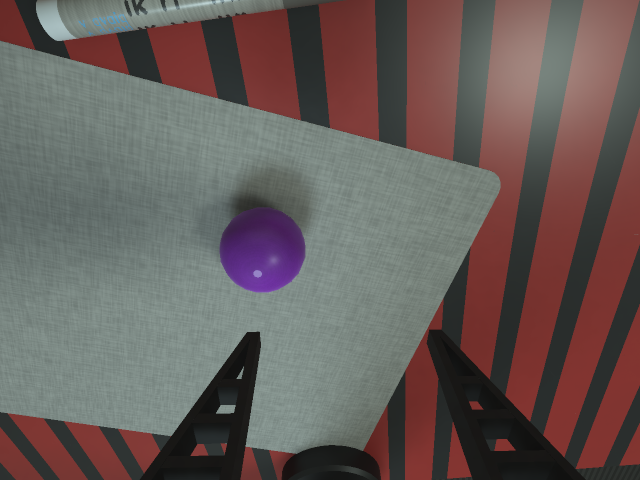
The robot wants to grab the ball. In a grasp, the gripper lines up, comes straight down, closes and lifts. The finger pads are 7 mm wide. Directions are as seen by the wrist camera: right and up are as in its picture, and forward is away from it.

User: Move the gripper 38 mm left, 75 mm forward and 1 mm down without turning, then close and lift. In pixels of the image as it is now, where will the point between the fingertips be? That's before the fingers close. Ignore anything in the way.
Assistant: (266, 305)

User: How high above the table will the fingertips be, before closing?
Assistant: 31 mm

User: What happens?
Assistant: The fingers miss it, and close on air.
